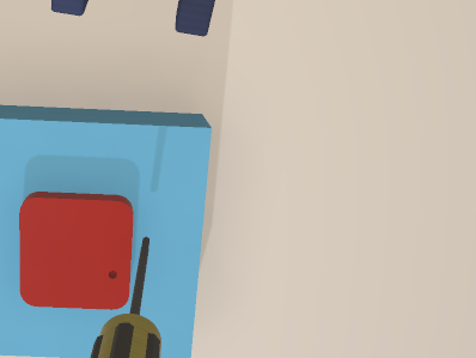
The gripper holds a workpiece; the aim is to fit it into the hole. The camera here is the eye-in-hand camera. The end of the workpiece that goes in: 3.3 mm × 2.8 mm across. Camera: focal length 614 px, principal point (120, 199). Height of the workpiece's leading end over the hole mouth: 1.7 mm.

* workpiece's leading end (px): (146, 239)
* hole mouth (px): (112, 274)
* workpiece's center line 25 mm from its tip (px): (142, 265)
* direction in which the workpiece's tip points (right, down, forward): [0.10, -0.32, 0.94]
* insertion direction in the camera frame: [0.00, -0.31, 0.95]
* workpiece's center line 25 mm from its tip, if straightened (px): (148, 264)
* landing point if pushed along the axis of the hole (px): (146, 238)

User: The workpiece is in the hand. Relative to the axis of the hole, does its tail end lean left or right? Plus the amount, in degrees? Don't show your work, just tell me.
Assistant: 6° left

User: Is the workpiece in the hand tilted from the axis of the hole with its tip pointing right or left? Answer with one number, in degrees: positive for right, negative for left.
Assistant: 6

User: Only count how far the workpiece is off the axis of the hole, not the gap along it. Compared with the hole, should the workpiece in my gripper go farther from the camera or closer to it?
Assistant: It should go farther from the camera.

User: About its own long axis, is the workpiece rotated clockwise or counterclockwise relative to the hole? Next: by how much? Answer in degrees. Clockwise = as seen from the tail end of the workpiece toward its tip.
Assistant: Can't tell exactly from this view: somewhere between 12° clockwise and 28° counterclockwise. I'd look again from closer, or from another side.

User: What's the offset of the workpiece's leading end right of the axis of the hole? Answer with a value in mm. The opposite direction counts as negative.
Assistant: 14.4

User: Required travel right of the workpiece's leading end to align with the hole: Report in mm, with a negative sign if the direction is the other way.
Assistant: -14.4
